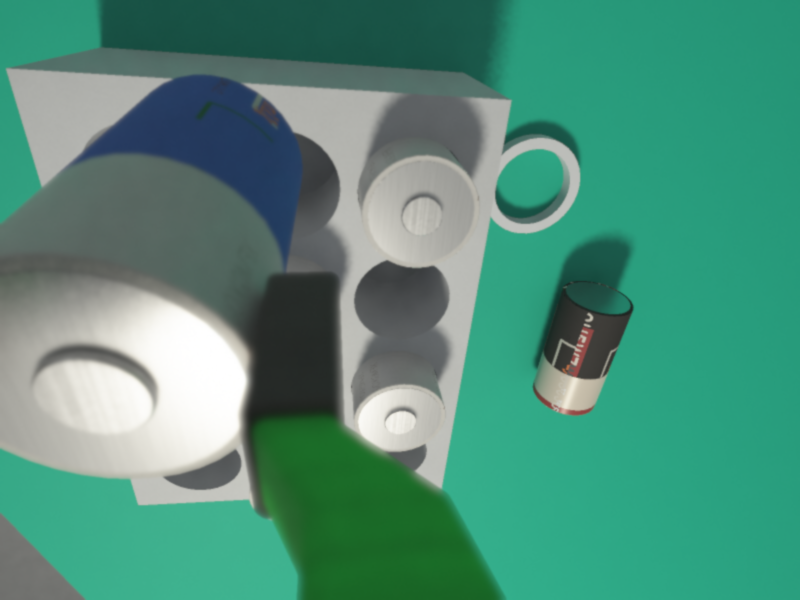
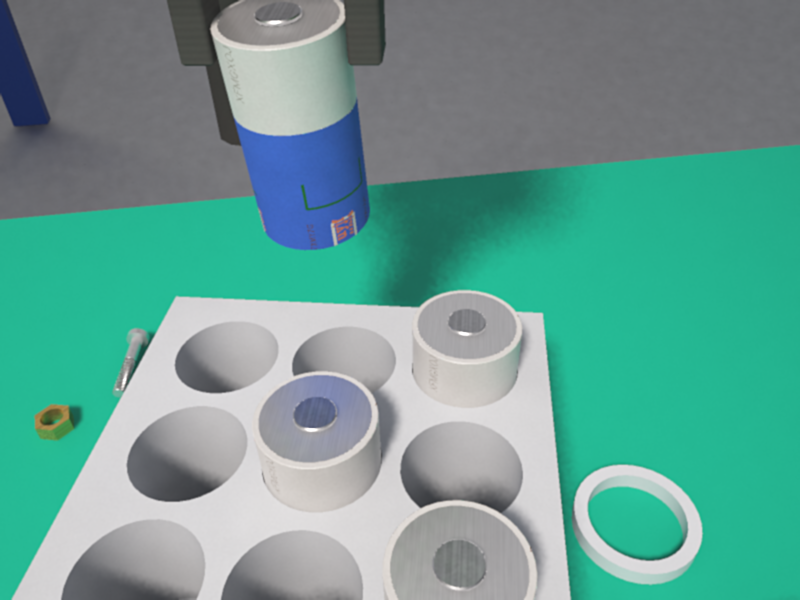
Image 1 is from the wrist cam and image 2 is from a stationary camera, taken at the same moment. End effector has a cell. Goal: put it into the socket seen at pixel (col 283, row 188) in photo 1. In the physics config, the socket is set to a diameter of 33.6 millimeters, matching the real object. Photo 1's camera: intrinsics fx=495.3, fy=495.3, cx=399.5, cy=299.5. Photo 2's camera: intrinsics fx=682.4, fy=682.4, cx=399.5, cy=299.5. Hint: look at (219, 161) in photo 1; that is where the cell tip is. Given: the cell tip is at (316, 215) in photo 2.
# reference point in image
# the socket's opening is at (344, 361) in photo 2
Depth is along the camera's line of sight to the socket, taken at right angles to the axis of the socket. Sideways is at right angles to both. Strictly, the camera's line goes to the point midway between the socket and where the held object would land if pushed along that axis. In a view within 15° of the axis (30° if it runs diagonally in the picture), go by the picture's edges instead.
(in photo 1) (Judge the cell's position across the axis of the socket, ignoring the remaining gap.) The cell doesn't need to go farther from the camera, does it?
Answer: Yes, it does.
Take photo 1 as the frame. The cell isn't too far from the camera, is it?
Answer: No, it isn't.
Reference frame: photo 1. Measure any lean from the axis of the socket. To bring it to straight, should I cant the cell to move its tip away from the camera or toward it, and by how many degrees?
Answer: Tip away from the camera, 6°
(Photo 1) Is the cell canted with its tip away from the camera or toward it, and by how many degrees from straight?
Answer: Tip toward the camera, 6°
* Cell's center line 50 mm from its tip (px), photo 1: (135, 321)
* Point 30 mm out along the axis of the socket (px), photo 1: (273, 228)
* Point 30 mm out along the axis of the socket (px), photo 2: (336, 289)
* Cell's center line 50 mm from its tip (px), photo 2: (287, 60)
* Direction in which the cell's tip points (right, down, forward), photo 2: [0.06, 0.69, 0.72]
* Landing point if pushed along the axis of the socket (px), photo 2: (328, 319)
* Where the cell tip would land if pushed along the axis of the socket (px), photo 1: (248, 117)
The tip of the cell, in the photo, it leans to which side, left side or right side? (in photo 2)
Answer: right
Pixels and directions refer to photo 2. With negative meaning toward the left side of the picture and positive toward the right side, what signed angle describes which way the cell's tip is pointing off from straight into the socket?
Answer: +3°
